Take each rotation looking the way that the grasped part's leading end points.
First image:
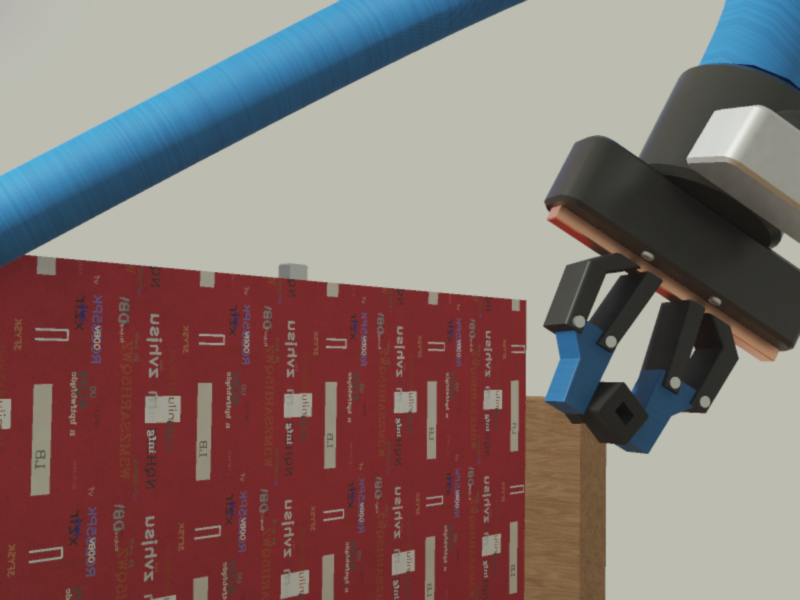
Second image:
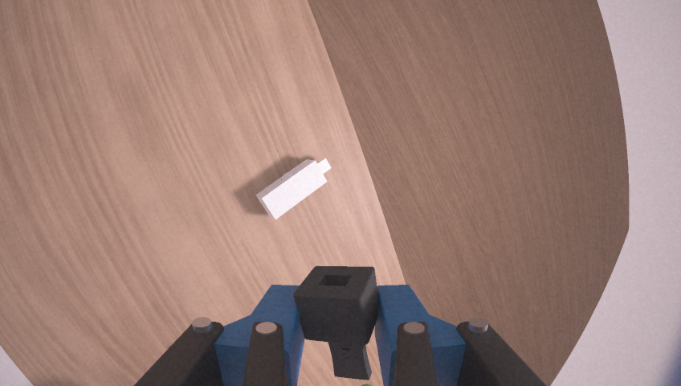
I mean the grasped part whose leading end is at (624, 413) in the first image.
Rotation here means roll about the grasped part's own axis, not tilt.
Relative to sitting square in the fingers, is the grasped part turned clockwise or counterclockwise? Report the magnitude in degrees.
18° counterclockwise
